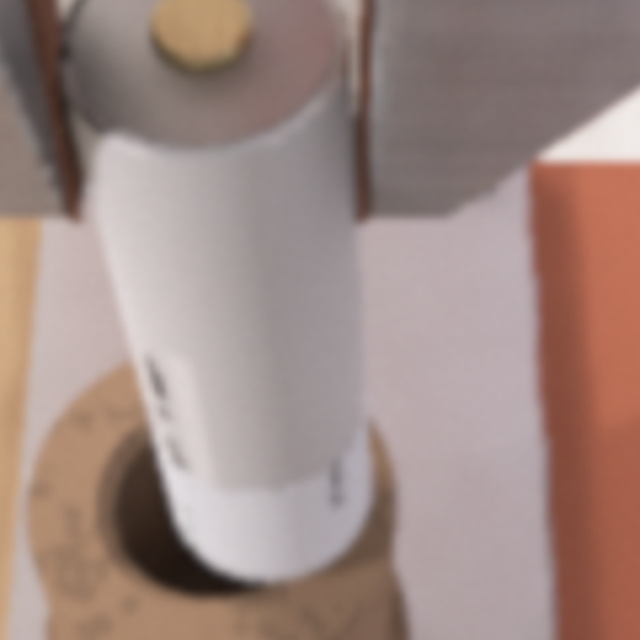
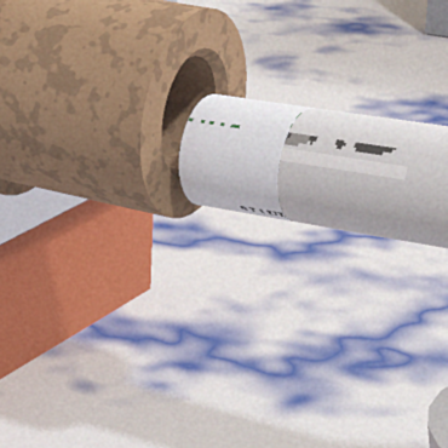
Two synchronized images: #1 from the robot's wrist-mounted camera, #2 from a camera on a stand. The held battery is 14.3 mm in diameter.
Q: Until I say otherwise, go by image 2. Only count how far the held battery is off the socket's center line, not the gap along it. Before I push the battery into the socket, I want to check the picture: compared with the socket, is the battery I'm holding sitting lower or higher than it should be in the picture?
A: lower
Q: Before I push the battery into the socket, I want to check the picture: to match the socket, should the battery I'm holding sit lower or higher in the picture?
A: higher
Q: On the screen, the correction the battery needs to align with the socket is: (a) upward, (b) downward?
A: (a) upward
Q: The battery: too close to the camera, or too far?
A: Too far
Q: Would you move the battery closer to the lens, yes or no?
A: Yes
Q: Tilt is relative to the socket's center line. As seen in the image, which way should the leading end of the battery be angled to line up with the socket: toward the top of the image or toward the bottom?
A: top
